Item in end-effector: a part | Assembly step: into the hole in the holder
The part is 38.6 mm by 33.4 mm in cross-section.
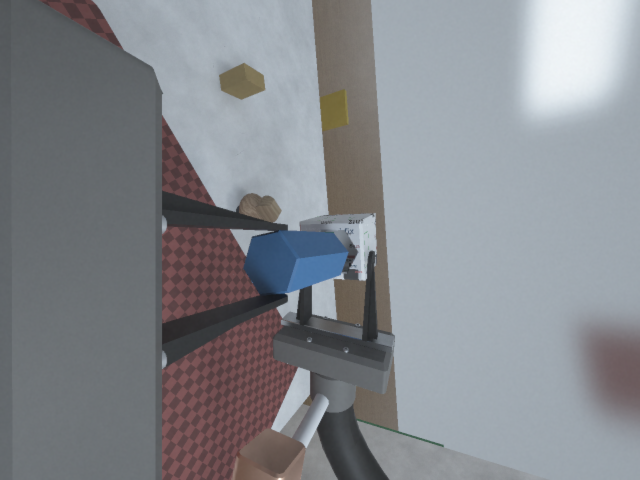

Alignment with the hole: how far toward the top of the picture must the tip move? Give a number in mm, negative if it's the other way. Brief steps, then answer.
Tip at (326, 255), hole at (333, 251)
Gap along the axis ≈ 4.2 mm
Pushed straight in, it lands at (328, 254)
Its miss has a component of 3.3 px toward the bottom of the picture
Scale that way ≈ 1.2 px/mm
Offset = 3.3 / 1.2 = 2.8 mm
So: 2.8
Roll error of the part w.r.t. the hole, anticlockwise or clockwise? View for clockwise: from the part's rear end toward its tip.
Anticlockwise
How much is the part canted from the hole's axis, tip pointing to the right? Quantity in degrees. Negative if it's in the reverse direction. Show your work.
Tip at (326, 255)
50 mm back along its center line: (293, 260)
If it were straight, that would be at (297, 275)
The difference has a component of 4.9 px to the left
At about 1.44 px/mm, that's 4.9 / 1.44 = 3.4 mm
Its rear end leans asin(3.4 / 50) = 4° that way, so its tip points to the right
So: 4
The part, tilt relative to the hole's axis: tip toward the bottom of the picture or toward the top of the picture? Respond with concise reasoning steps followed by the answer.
Tip at (326, 255)
50 mm back along its center line: (293, 260)
If it were straight, that would be at (297, 275)
The difference has a component of 13.9 px toward the top of the picture
At about 1.54 px/mm, that's 13.9 / 1.54 = 9.0 mm
Its rear end leans asin(9.0 / 50) = 10° that way, so its tip points toward the bottom of the picture
So: Down
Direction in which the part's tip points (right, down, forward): [0.44, 0.00, 0.90]
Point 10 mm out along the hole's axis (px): (329, 254)
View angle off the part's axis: 25 deg
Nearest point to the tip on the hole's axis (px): (331, 252)
